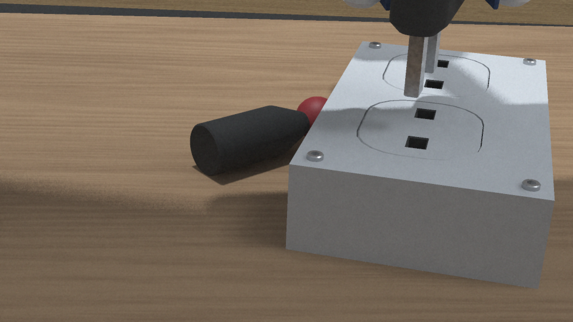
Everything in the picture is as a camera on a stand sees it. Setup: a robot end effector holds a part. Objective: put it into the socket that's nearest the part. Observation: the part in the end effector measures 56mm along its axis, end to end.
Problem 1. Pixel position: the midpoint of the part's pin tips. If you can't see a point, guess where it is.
[421, 81]

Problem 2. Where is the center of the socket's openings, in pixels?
[421, 127]

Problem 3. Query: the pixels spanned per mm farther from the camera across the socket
1.3

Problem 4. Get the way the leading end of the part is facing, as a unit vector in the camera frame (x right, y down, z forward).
[-0.04, 0.91, 0.42]

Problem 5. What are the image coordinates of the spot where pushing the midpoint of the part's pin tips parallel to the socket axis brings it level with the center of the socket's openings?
[417, 117]

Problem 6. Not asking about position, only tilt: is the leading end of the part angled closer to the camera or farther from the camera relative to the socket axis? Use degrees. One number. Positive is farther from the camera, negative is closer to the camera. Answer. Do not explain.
0

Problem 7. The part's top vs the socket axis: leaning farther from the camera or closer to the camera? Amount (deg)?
0 deg

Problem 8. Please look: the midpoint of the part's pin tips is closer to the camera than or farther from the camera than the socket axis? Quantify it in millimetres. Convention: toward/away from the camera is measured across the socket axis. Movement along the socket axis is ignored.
farther, 7.9 mm

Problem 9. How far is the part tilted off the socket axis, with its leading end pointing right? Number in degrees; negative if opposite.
0

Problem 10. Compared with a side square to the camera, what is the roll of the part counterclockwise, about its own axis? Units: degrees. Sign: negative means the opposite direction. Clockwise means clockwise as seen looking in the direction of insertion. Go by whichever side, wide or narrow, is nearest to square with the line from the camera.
-9

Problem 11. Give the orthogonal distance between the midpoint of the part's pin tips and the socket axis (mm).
8.0 mm
